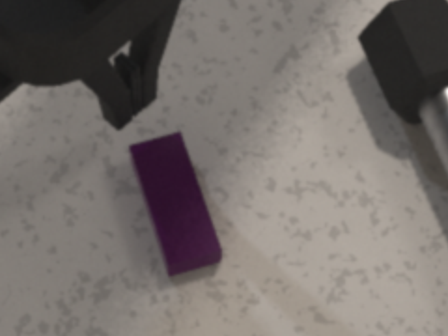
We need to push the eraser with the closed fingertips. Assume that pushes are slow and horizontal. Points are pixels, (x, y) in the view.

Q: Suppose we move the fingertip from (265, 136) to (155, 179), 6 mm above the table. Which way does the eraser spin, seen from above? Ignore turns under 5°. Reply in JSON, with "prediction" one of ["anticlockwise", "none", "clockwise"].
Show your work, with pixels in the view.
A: In the view, it goes mostly left.
The center of mass is at (174, 203).
The push's line passes above the center of mass.
Pushing left, above the center of mass, turns it counterclockwise.
Answer: {"prediction": "anticlockwise"}
